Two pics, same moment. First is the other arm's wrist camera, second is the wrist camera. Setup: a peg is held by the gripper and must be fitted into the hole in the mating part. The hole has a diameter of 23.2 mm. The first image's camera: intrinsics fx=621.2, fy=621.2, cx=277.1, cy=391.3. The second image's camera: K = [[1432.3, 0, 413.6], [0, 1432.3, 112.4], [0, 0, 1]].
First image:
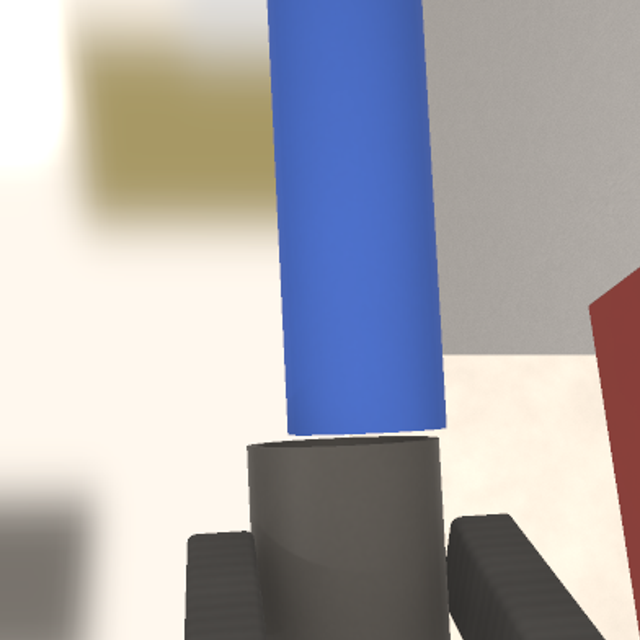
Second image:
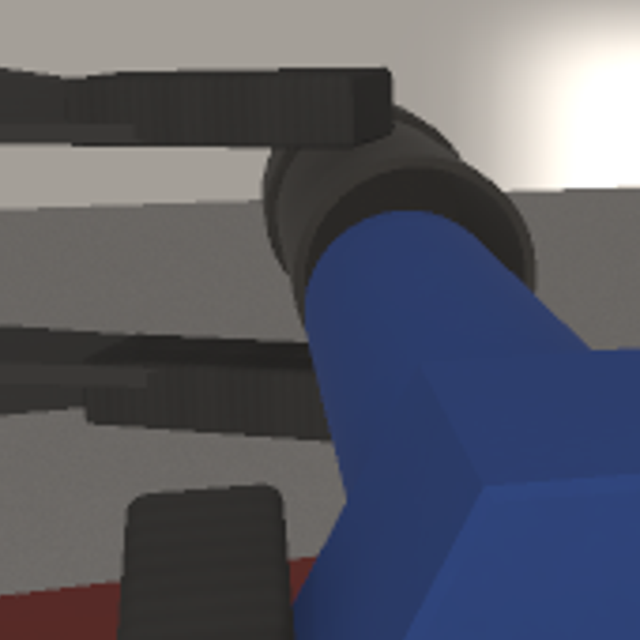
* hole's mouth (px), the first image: (341, 441)
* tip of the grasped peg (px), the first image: (365, 431)
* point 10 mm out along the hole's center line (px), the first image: (337, 367)
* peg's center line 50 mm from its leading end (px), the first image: (346, 65)
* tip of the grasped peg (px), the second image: (405, 310)
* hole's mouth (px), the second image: (416, 277)
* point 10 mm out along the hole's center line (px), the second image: (429, 297)
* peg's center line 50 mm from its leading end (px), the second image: (496, 469)
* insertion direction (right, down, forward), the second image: [-0.13, -0.08, 0.99]
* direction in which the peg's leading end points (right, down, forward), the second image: [-0.13, -0.08, 0.99]
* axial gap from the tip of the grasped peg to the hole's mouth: 1 mm
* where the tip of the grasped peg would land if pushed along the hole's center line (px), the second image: (403, 308)
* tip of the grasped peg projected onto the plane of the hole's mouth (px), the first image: (366, 440)
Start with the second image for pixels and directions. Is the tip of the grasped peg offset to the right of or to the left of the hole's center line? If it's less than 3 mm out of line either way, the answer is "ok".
ok
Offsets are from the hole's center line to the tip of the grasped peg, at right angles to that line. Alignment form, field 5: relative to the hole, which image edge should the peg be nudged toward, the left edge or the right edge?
Right edge
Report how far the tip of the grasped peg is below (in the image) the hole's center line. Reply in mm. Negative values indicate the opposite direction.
+3
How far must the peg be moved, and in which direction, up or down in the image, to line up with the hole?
3 mm up
